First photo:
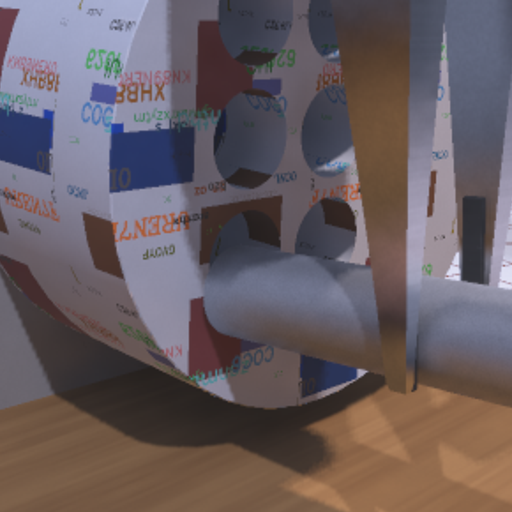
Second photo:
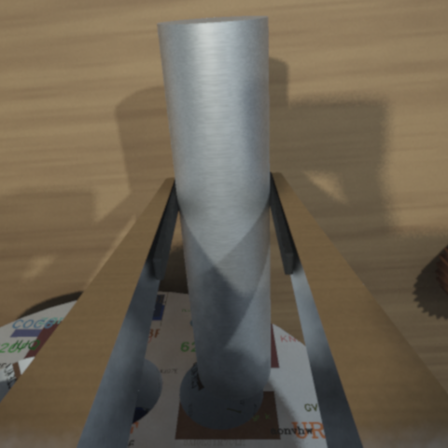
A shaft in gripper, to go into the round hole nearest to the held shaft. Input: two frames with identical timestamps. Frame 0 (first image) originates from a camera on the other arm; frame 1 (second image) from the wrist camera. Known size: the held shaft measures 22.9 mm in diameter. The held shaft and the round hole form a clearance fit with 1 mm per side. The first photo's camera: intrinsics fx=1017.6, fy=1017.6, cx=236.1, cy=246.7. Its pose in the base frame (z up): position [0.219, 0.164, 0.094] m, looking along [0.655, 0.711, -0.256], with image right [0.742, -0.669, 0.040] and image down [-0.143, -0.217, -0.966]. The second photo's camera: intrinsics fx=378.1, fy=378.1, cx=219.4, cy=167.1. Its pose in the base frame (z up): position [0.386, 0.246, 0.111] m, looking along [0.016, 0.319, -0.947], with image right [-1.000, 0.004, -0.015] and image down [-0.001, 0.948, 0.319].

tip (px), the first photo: x=236, y=290
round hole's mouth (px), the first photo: x=246, y=258
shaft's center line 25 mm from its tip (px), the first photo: x=312, y=306
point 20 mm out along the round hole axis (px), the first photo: x=303, y=277
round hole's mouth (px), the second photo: x=221, y=388
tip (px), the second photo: x=234, y=365
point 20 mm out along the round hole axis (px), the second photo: x=219, y=334
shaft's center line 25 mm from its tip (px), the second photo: x=230, y=304
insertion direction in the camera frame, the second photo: [0.02, 0.95, 0.32]
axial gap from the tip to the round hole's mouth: 1.3 mm
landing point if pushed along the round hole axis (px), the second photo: x=234, y=368
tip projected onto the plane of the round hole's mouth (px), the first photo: x=233, y=289
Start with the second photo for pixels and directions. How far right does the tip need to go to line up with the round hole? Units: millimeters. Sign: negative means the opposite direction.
-4.1
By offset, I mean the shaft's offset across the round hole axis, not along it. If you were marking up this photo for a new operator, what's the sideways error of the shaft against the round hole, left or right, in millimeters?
Right, 4.1 mm
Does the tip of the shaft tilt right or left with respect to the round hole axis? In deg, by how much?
right, 2°
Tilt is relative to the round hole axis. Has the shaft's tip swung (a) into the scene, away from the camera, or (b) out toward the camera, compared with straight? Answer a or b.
a
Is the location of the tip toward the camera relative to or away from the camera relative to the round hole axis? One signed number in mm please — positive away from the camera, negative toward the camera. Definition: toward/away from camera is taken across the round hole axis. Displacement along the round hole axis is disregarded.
7.2
